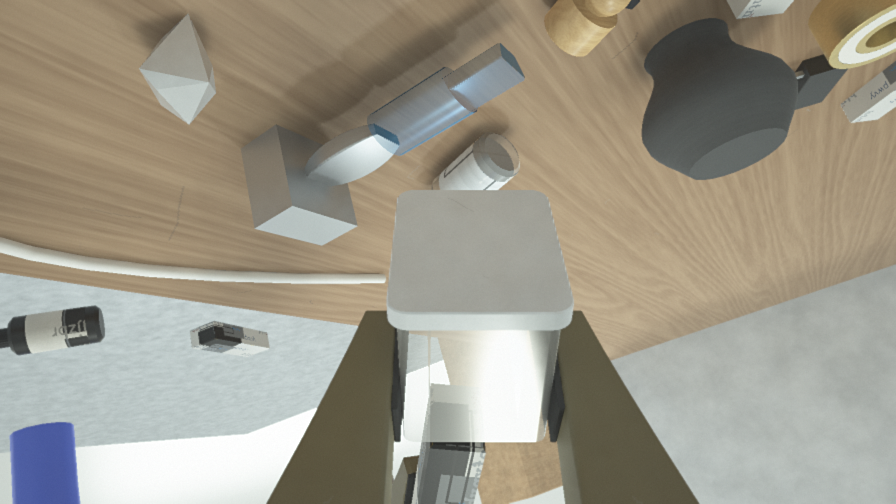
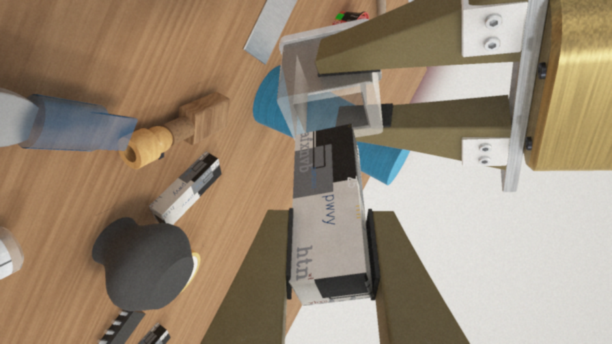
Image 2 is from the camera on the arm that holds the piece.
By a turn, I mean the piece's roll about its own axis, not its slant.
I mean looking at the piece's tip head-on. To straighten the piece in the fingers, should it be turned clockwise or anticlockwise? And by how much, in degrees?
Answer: Anticlockwise, 15.5°
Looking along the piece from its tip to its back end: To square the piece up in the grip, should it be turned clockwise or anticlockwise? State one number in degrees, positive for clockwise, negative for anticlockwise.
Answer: -15.5
